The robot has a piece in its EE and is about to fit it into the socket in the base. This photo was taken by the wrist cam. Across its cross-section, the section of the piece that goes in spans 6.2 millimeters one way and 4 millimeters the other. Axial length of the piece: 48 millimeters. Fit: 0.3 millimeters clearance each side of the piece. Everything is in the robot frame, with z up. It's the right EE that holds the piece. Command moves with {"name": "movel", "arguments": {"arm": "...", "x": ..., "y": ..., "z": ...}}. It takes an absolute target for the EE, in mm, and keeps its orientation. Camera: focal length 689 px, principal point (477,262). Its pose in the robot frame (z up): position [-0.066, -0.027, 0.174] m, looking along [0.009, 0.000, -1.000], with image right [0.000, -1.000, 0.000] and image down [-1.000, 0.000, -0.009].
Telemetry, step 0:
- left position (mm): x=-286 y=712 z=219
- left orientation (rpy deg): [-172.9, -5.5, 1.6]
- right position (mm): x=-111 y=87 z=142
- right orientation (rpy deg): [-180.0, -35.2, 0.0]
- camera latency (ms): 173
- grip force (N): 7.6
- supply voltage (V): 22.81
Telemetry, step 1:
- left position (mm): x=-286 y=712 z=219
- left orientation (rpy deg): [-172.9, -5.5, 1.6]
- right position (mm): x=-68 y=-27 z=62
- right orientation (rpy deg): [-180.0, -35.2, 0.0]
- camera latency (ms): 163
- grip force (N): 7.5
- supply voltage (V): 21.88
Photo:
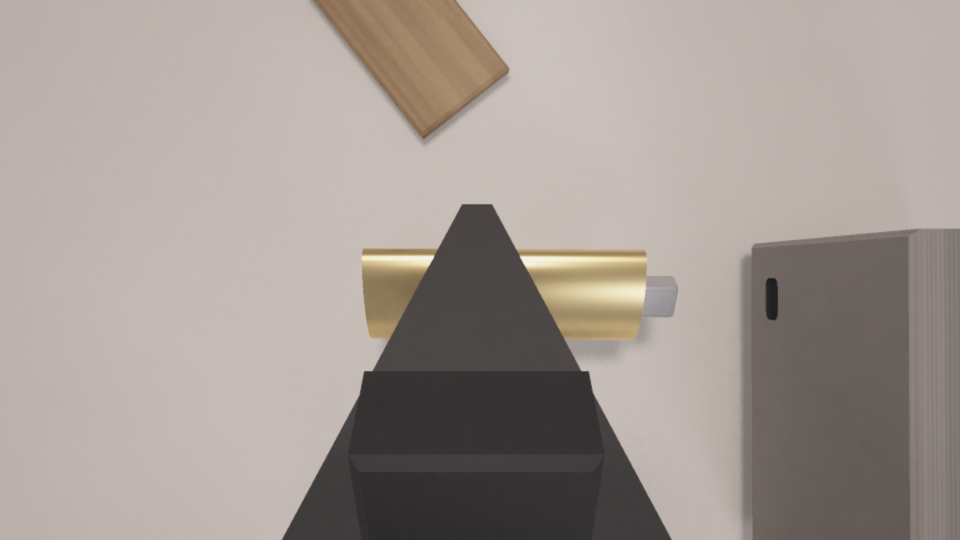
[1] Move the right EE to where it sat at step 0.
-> {"name": "movel", "arguments": {"arm": "right", "x": -111, "y": 87, "z": 142}}

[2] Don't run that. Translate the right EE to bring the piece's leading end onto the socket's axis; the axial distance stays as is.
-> {"name": "movel", "arguments": {"arm": "right", "x": -68, "y": -27, "z": 59}}
